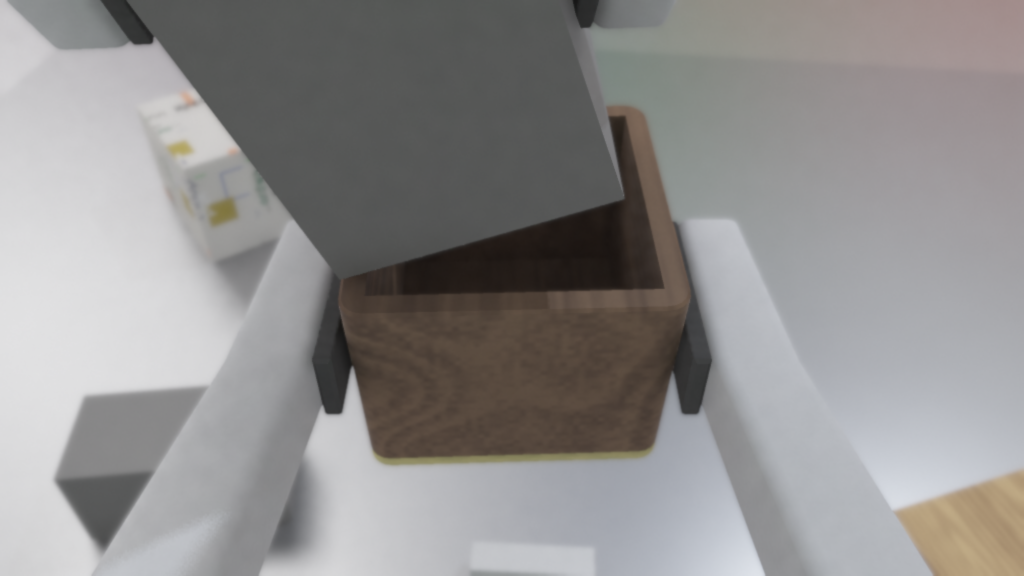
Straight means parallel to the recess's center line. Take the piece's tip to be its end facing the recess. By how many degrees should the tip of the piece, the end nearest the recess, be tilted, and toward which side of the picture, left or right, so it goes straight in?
20° to the left
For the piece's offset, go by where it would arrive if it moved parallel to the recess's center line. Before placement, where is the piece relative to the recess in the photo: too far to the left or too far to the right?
It's too far to the left.
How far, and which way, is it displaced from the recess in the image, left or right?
4.6 mm left
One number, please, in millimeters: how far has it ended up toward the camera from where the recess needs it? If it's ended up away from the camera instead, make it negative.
-1.5 mm
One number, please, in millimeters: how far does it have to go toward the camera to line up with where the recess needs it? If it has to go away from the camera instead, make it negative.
+1.5 mm
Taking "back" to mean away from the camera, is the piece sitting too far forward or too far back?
too far back
